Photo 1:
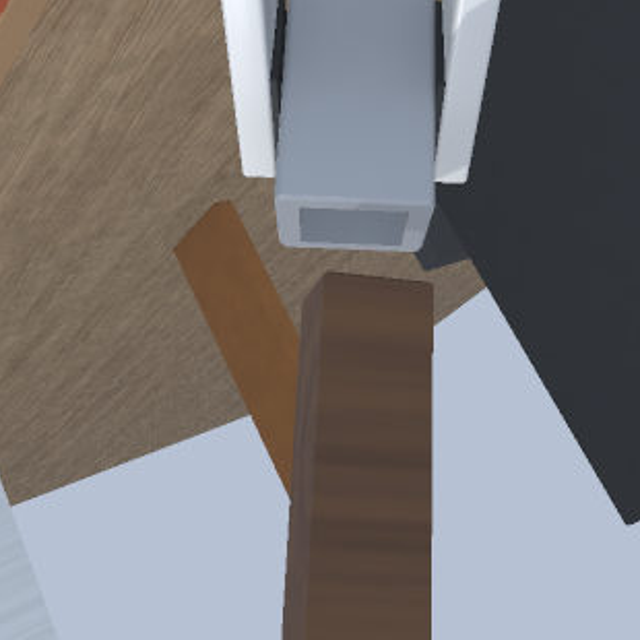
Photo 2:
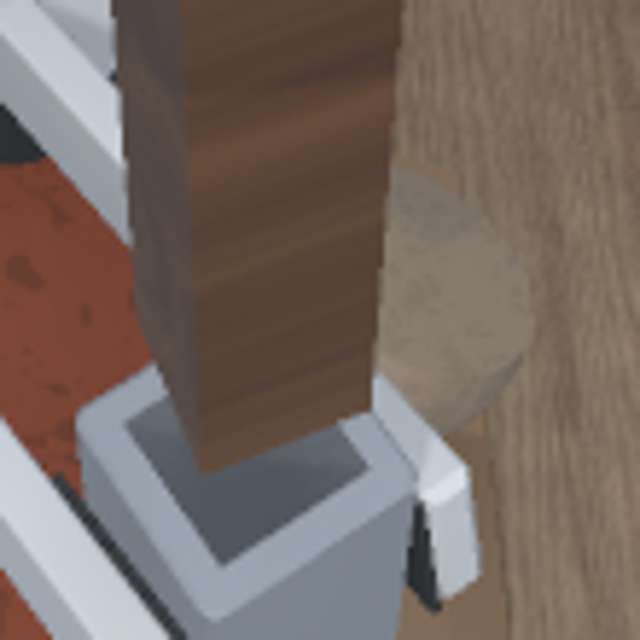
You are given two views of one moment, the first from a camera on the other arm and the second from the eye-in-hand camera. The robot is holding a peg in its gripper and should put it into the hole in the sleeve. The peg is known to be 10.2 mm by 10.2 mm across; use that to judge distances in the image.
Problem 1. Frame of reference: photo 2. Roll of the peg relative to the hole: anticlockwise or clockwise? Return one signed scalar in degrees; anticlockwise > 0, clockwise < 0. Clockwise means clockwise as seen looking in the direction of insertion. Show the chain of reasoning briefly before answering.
Across its leading end, its midline runs from [168, 398] to [335, 334]
Matched to the hole, that would run from [177, 414] to [326, 318]
So it's rolled about 12° clockwise
So: -12

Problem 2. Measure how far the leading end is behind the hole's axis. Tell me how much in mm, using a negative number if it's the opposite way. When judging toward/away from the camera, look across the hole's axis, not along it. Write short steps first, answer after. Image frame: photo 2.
Photo 2: leading end at [252, 366], hole at [246, 446]
Photo 1: leading end at [365, 289], hole at [352, 227]
Let g be the gap along the axis, d the offset away from photo 2's camera, and s the offset to the right in photo 2
s ≈ 0.3 mm
In photo 2 it looks 4.4 mm out along the axis: 0.38 g + 0.92 d = 4.4
In photo 1 it looks 5.9 mm out along the axis: 0.95 g - 0.26 d + 0.19 s = 5.9
Solving: g = 6.7 mm, d = 2.0 mm
So: 2.0
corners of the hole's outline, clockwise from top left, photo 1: [298, 207], [409, 212], [401, 245], [300, 241]
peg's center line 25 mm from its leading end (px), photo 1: [355, 577]
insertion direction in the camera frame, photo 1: [0.03, -0.91, 0.40]
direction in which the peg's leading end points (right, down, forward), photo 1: [0.03, -0.91, 0.41]
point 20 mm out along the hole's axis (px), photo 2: [247, 295]
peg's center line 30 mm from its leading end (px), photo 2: [251, 105]
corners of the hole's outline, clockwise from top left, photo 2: [122, 423], [269, 329], [371, 468], [221, 568]
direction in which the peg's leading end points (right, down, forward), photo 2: [0.00, 0.61, 0.79]
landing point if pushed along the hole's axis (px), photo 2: [252, 413]
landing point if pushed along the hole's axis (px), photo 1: [367, 223]
